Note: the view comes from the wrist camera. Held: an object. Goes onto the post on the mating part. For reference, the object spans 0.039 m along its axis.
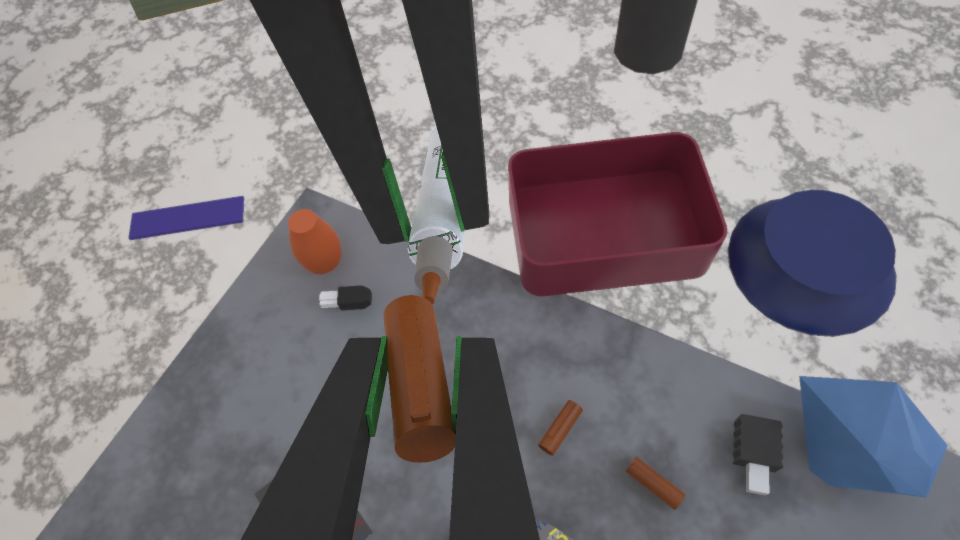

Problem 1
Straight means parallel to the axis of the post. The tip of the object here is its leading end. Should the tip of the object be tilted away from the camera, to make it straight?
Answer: Yes
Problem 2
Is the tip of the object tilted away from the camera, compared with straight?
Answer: No
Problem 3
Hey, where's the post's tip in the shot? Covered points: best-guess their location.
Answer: (428, 301)
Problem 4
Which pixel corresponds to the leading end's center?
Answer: (408, 313)
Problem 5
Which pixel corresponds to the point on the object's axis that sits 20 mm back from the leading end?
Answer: (416, 373)
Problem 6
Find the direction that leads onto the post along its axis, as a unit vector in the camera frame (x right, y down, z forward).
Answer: [0.01, -0.56, 0.83]
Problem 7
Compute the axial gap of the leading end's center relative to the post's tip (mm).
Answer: 6
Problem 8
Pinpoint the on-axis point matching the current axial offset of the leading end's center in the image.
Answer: (426, 314)
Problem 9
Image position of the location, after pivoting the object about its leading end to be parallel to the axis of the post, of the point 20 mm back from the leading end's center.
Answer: (399, 367)
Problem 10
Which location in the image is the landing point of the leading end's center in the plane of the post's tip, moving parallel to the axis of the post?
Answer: (411, 299)
